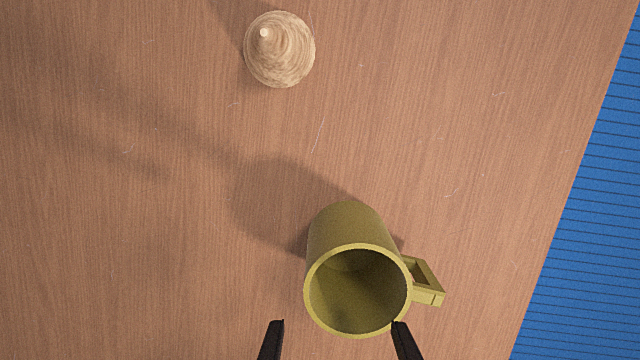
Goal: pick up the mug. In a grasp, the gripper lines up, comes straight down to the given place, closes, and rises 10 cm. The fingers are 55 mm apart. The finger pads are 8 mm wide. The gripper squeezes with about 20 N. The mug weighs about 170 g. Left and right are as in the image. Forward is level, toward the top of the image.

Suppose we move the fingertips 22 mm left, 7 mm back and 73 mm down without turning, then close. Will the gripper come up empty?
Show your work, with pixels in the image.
Open fingertips: (266, 263) and (339, 263)
Their height above the table: 37 mm
Way in: clear.
The fingers overlap it by 41 mm from their tips.
Width at the pads: 4 mm
Once gripped, the pads press on it about 5° from head-on.
Weight: about 170 g
Center of mass: (359, 259), 38 mm horizontally from the middle of where it's gripped
The pads can hold that.
Answer: No

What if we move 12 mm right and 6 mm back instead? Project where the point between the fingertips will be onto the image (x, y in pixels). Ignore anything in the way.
(360, 335)

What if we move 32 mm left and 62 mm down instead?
(287, 263)

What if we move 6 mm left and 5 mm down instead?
(325, 318)

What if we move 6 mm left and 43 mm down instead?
(325, 278)

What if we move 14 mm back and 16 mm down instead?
(335, 325)
